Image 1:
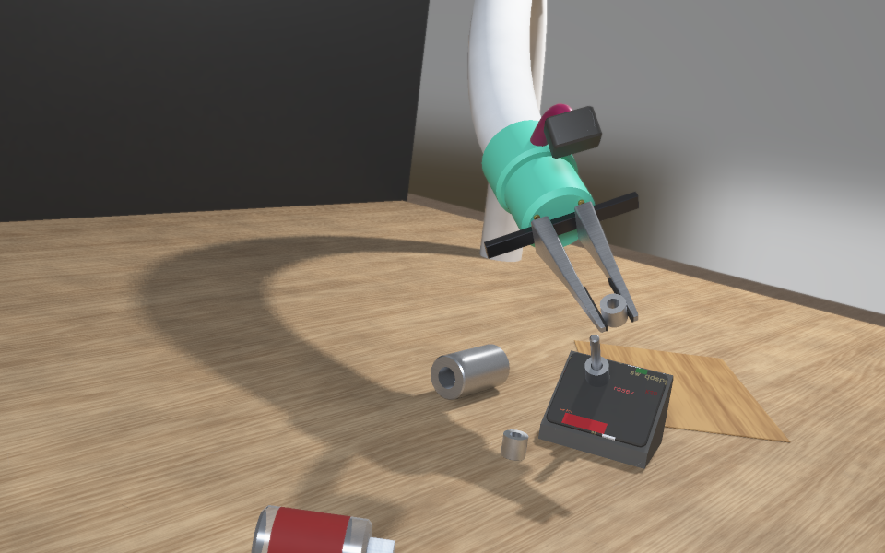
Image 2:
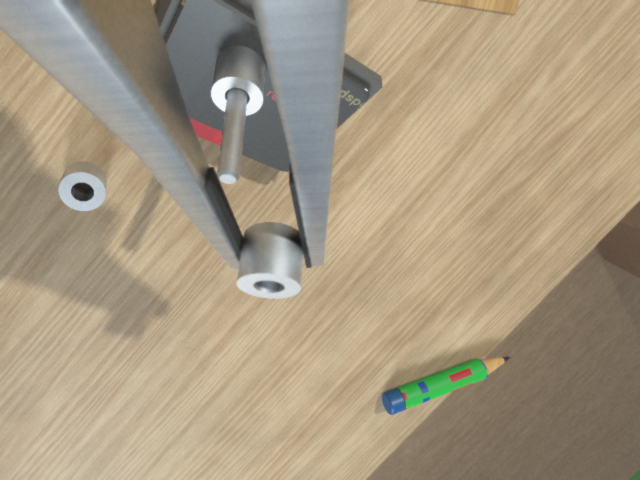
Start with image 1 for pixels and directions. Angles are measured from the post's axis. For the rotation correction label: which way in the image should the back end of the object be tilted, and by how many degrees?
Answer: Right, 3°

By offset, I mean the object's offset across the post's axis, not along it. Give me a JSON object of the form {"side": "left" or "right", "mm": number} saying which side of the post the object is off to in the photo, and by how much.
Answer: {"side": "right", "mm": 14}

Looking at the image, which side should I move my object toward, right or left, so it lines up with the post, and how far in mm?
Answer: Left, 14 mm

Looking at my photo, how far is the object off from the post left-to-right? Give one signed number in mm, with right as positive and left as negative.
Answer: +14 mm

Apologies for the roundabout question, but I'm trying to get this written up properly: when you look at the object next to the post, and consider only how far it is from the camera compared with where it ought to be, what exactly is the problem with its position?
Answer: It's too far from the camera
